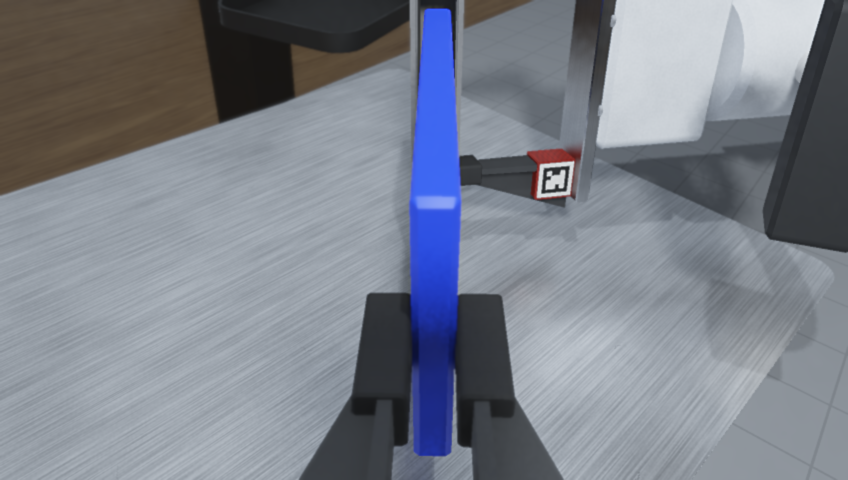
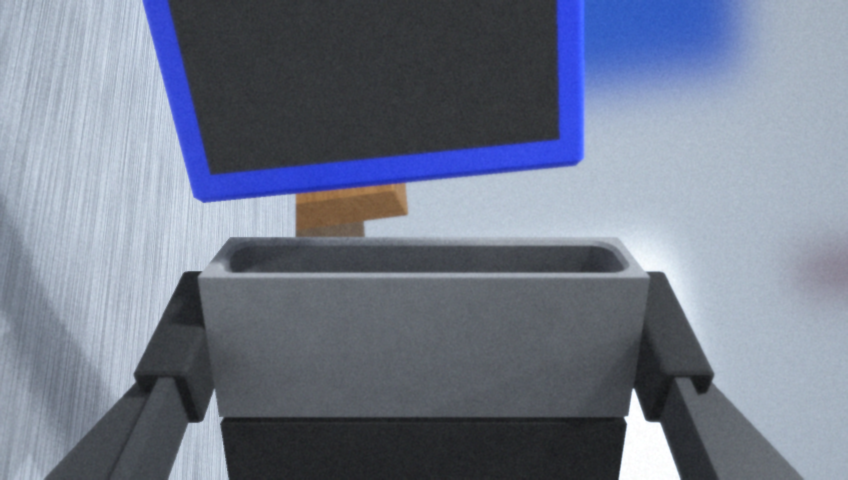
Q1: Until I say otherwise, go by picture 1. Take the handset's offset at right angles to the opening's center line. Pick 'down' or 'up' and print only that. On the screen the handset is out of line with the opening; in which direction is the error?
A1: down
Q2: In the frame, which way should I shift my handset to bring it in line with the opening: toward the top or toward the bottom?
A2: top
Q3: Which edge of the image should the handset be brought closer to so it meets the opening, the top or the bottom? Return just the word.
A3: top
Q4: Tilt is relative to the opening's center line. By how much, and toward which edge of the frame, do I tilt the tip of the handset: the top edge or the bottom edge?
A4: 6° toward the bottom edge
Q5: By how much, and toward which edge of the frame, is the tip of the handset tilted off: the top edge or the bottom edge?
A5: 6° toward the top edge
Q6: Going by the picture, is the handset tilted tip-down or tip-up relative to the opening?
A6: tip-up
